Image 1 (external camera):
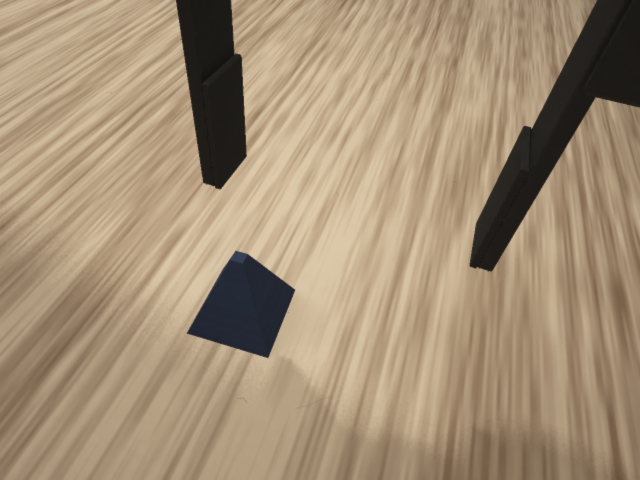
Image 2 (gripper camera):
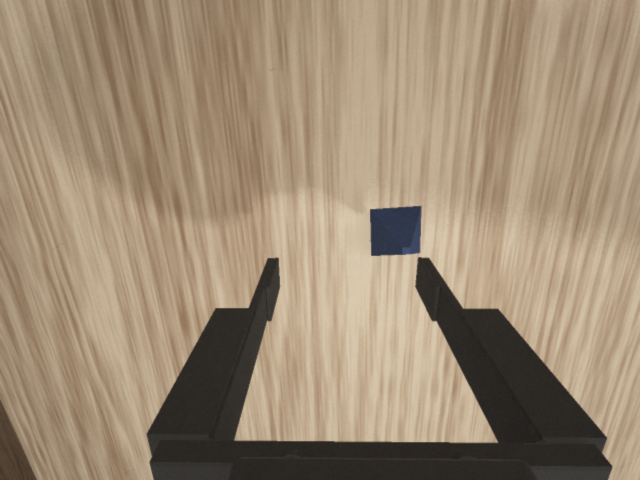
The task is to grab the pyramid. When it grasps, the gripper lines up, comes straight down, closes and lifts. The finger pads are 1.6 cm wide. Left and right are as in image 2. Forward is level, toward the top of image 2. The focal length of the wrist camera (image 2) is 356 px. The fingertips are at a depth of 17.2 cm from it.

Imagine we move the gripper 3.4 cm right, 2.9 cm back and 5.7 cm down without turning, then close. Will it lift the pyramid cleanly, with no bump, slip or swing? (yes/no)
no

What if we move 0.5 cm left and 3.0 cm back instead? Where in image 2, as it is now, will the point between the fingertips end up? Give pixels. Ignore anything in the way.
(337, 324)

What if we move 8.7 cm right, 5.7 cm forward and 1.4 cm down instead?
(540, 148)
